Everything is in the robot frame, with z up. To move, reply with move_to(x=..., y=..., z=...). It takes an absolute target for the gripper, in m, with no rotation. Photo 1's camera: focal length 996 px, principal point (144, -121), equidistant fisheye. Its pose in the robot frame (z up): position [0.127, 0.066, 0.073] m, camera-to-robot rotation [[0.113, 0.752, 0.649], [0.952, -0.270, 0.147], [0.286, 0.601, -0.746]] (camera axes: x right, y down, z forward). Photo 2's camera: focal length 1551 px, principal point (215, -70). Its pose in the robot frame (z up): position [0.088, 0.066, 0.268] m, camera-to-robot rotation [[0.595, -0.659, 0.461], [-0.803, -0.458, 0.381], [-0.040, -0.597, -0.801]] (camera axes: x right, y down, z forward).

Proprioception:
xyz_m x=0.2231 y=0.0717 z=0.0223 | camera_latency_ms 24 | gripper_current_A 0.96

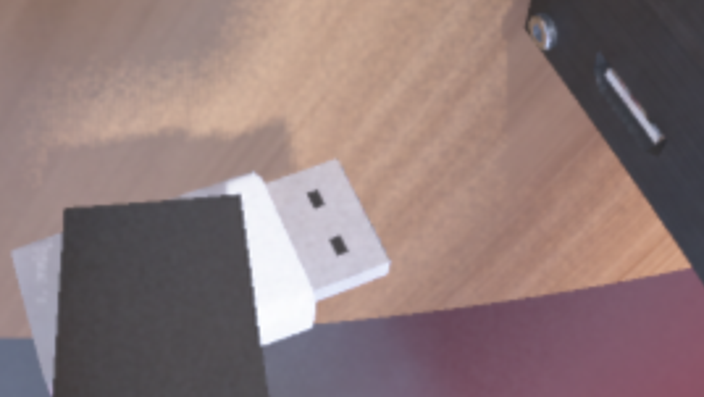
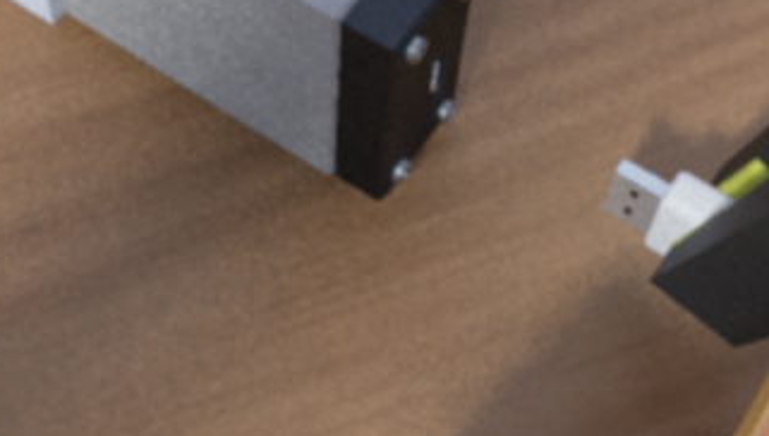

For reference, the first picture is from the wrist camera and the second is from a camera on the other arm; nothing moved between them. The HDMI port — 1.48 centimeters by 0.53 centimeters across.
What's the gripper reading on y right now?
0.0717 m
